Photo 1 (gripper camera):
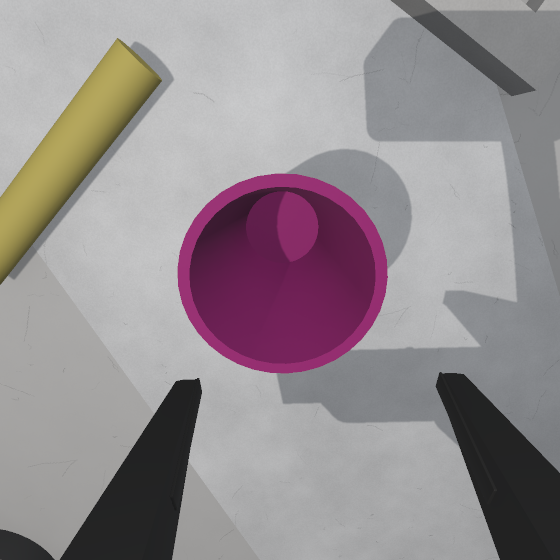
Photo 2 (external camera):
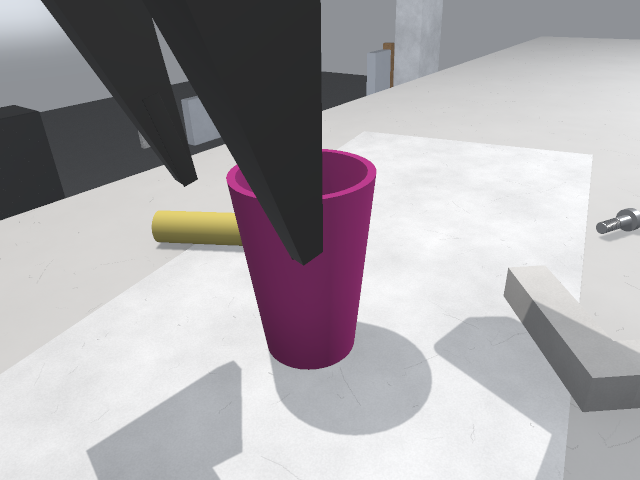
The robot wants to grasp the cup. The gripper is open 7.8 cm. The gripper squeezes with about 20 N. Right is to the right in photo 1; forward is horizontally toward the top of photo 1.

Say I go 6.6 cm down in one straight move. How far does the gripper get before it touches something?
All the way
